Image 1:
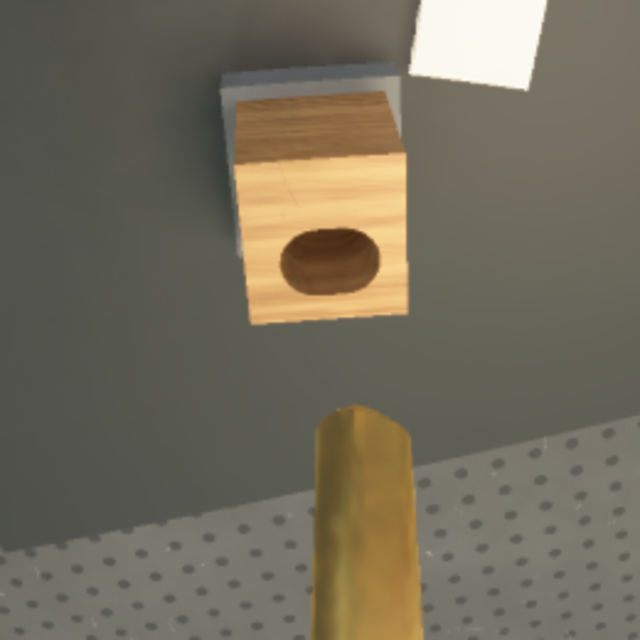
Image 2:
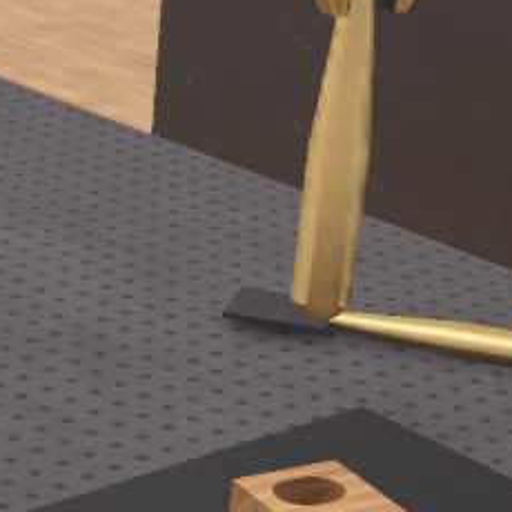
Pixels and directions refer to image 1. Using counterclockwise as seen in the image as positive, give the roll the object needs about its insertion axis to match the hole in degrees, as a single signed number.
27.9
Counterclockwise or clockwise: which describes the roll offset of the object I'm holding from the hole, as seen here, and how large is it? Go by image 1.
Clockwise, 27.9°.
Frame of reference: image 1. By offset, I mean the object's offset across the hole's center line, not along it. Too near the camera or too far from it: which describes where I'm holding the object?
Too far from it.
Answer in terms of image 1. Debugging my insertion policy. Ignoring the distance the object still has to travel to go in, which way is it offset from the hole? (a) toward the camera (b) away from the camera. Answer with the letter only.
b
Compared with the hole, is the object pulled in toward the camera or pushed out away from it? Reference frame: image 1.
Pushed out
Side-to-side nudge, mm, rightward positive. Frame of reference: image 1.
-2.3 mm
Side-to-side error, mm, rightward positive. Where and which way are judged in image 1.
2.3 mm
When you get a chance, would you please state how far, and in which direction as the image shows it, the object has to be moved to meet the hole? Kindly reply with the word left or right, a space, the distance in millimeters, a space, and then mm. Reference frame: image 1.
left 2.3 mm
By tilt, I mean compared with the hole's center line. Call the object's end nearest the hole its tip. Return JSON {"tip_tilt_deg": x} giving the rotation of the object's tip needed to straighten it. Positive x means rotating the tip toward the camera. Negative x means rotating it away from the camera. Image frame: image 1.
{"tip_tilt_deg": -3.5}
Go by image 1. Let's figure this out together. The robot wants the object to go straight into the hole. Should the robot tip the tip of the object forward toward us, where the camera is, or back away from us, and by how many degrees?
Back away from us, 3.5 degrees.
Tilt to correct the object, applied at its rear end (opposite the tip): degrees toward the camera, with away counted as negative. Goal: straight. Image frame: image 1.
3.5°
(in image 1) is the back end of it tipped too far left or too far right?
left
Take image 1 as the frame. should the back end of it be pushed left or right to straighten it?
right
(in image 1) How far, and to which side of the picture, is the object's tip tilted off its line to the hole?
4.3° to the right
